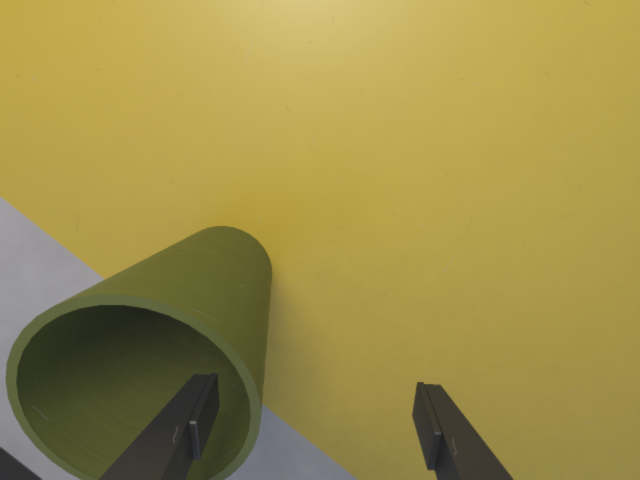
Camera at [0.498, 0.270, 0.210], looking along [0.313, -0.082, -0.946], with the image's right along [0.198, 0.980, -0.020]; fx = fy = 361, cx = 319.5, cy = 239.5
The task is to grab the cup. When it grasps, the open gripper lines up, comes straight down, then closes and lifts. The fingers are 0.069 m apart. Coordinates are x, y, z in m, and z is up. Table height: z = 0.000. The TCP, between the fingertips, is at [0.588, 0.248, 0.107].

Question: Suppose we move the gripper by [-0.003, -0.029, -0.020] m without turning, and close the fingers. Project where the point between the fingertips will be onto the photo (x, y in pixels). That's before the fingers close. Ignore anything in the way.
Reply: [248, 363]

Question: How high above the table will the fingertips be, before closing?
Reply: 0.088 m

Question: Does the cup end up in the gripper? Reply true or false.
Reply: true

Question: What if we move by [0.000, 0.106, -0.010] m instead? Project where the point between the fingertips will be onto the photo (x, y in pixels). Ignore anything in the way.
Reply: [608, 329]

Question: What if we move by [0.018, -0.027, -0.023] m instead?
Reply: [265, 398]
